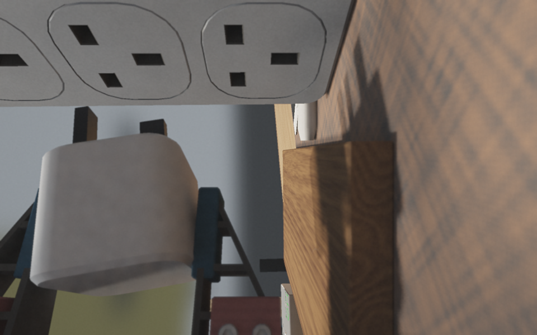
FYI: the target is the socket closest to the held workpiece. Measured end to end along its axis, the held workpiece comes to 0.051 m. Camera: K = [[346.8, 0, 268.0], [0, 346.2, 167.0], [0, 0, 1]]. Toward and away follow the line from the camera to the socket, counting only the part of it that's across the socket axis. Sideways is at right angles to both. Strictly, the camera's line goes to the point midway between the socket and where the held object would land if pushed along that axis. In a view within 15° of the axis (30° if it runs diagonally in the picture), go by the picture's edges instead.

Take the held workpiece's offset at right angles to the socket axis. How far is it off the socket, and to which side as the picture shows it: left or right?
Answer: 4.7 mm to the right
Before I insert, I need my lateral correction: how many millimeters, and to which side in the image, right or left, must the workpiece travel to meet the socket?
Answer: 4.7 mm, left
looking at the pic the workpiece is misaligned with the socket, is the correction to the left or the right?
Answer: to the left
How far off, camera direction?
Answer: 6.1 mm too far from the camera.
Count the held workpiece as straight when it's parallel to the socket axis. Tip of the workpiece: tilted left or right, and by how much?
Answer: Left by 7°
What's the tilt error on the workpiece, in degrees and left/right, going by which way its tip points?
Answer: 7° left
